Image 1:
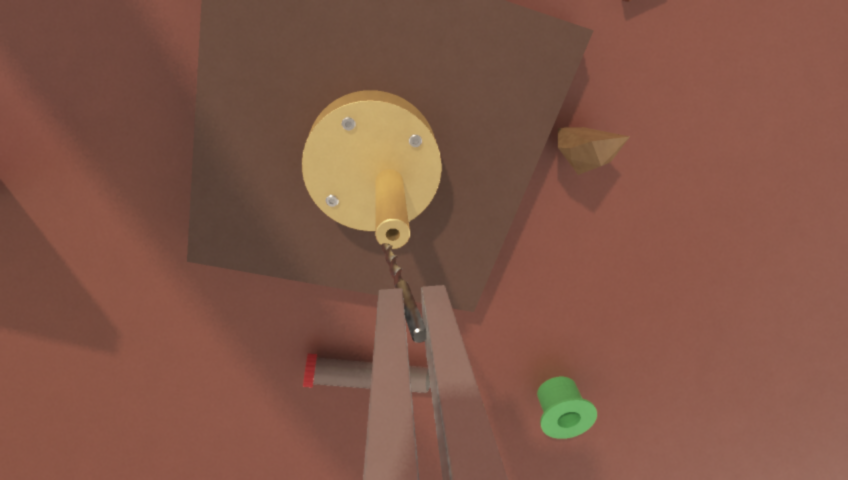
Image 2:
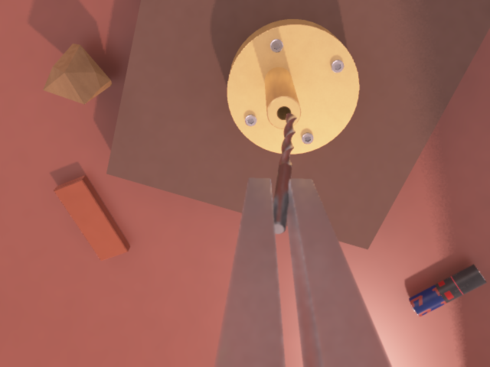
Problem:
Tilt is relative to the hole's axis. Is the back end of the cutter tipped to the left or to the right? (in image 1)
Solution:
right

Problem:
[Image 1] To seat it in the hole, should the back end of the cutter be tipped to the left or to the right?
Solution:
left

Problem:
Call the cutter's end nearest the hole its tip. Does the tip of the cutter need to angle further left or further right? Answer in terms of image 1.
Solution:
Further right

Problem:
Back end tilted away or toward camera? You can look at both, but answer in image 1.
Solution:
toward

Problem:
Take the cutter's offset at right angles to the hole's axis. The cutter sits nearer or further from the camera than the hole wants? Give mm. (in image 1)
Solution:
Further, 1.0 mm.

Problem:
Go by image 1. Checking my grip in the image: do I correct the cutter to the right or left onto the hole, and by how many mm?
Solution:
Right, 2.4 mm

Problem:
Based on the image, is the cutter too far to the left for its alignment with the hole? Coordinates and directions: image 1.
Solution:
Yes

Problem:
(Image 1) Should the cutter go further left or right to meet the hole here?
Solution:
right
